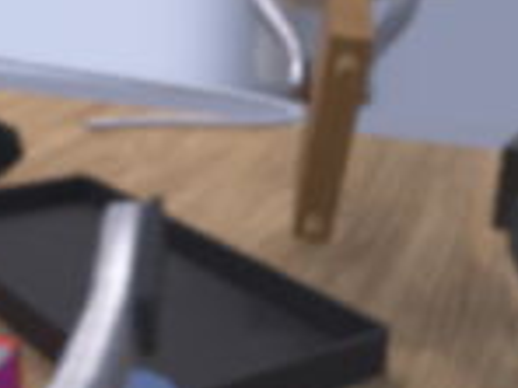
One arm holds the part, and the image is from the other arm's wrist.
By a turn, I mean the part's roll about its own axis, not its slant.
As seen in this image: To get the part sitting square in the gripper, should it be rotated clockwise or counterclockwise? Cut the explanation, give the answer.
Counterclockwise
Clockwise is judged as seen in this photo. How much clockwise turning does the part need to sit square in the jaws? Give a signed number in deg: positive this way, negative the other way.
-6
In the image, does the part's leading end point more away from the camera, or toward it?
Toward
